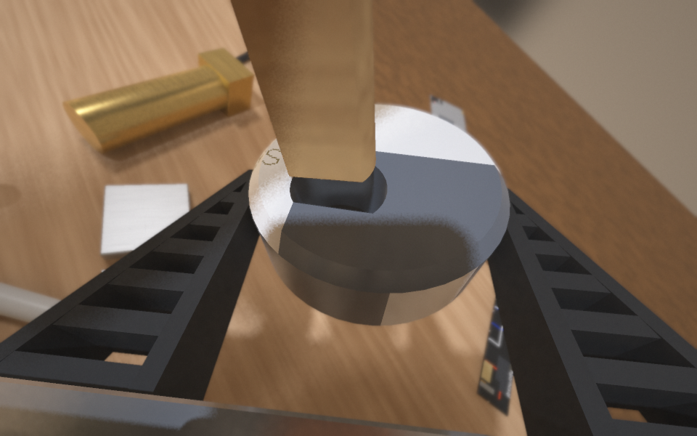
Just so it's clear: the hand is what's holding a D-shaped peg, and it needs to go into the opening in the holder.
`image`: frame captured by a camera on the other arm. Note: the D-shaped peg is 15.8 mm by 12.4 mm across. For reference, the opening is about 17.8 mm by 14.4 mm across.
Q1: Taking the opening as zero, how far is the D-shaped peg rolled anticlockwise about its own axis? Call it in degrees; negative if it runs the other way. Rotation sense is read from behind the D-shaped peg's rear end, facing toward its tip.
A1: -2
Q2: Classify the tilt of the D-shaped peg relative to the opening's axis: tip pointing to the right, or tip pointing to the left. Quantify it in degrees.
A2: 6 degrees right
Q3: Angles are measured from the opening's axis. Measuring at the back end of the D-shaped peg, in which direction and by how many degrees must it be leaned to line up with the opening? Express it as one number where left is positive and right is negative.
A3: -6°
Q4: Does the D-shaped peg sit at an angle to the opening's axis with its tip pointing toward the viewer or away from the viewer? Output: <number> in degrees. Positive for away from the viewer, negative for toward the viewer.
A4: -2
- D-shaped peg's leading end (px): [331, 164]
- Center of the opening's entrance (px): [338, 185]
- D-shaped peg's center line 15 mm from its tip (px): [317, 80]
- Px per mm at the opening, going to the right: 5.5
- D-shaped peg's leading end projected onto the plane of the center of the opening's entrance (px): [332, 176]
